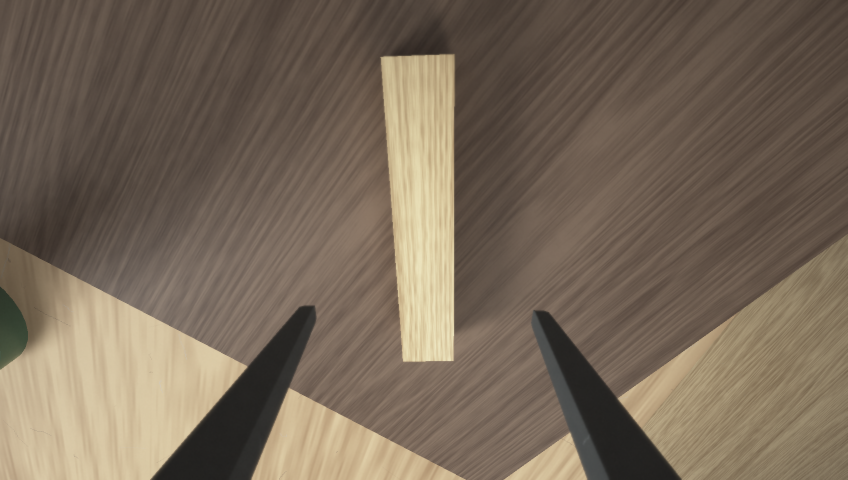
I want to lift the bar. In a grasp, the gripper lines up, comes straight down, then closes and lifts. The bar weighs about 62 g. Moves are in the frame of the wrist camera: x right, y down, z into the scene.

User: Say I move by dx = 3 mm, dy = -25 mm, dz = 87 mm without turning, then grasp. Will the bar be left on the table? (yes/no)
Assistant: no

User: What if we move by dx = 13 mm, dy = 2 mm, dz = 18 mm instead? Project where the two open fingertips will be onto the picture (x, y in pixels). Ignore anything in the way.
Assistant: [365, 309] and [553, 313]

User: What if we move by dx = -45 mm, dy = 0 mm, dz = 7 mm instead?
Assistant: [184, 308] and [389, 312]

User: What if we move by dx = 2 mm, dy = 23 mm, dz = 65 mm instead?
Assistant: [359, 334] and [498, 337]

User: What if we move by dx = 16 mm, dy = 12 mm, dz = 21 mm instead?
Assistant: [375, 334] and [558, 338]
